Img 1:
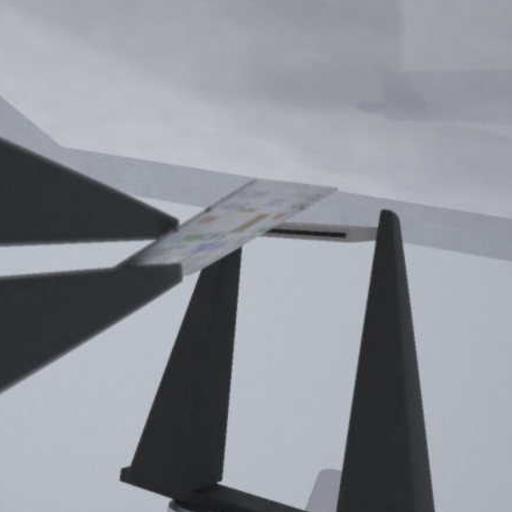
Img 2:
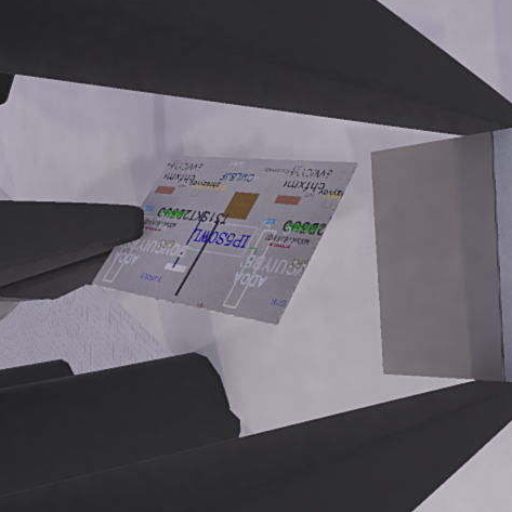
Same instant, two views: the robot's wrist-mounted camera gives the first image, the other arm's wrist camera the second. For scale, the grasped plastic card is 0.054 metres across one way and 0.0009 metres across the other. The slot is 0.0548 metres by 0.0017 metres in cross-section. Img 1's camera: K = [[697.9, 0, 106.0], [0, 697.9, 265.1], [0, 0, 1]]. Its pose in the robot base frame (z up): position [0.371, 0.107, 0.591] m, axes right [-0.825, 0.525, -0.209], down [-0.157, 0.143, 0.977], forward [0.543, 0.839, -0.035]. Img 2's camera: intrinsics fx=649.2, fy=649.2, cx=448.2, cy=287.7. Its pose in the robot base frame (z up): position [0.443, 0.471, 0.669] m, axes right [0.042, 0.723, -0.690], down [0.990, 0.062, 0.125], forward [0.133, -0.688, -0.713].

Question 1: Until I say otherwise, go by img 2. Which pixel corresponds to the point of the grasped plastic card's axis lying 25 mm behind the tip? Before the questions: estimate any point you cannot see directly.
(257,232)
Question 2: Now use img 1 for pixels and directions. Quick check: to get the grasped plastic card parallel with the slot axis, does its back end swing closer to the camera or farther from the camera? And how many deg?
9° farther
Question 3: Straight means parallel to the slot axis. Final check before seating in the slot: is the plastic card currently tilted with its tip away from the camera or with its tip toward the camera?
It is tilted with its tip 9° away from the camera.
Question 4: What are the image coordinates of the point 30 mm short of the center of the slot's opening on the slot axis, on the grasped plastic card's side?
(228,232)
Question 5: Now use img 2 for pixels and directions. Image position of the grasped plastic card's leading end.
(319,240)
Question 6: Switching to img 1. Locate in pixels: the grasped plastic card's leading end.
(261,232)
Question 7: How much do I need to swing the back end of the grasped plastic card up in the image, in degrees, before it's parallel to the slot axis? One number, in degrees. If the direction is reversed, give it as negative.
+1
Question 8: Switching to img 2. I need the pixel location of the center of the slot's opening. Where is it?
(381,263)
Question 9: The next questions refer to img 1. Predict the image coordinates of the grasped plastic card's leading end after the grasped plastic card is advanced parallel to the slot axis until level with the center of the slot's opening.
(288,231)
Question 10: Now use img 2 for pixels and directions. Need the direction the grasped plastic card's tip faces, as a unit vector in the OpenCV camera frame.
[0.85, 0.13, -0.51]
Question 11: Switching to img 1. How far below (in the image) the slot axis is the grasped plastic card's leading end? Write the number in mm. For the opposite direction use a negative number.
+0.7
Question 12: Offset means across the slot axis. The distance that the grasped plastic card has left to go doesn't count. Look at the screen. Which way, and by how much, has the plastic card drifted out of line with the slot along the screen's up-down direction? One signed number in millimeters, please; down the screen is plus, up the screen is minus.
+0.7 mm
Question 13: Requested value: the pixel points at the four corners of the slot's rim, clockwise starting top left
(201,223), (344,232), (343,237), (200,228)
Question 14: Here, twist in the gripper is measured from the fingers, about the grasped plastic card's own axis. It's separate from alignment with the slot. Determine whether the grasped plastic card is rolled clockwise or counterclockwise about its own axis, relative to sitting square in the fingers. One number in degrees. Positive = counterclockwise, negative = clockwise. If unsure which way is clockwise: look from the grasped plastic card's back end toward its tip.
+26
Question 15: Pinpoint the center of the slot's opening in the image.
(267,230)
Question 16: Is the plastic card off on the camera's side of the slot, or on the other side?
the camera's side
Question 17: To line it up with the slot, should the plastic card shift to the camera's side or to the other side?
the other side
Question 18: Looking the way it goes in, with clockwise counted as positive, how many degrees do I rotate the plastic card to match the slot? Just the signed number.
+33
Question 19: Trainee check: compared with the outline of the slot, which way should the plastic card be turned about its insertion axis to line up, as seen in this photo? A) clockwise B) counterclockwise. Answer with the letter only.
A
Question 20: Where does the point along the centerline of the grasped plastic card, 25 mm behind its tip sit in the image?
(237,236)
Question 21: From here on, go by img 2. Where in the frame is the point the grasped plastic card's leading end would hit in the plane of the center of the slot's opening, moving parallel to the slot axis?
(379,235)
